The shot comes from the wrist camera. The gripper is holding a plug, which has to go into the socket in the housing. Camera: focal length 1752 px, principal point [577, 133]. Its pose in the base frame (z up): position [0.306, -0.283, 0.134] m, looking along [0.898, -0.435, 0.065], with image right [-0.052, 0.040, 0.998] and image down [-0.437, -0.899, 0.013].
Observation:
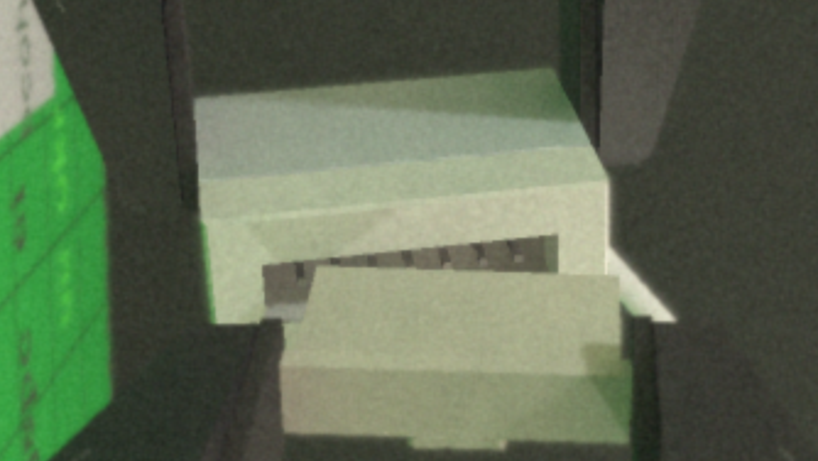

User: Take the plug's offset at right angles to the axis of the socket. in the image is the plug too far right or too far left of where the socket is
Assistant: too far right

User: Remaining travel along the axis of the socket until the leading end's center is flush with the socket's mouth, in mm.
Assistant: 4.0 mm

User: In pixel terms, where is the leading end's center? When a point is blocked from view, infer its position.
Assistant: [468, 297]

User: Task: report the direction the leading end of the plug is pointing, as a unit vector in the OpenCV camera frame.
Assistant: [0.01, -0.46, 0.89]

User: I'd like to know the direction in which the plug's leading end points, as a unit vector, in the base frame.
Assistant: [1.00, 0.03, 0.06]

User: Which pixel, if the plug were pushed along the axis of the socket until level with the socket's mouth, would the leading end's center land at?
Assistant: [460, 272]

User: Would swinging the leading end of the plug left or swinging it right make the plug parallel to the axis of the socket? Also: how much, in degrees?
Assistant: Left, 13 degrees

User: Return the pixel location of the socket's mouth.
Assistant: [413, 279]

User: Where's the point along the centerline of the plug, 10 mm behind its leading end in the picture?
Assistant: [460, 370]

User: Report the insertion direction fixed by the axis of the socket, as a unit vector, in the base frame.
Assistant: [0.99, 0.00, -0.16]

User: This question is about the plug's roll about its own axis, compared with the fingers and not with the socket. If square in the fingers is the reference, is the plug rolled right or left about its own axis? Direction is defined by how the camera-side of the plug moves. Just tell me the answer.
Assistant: Right
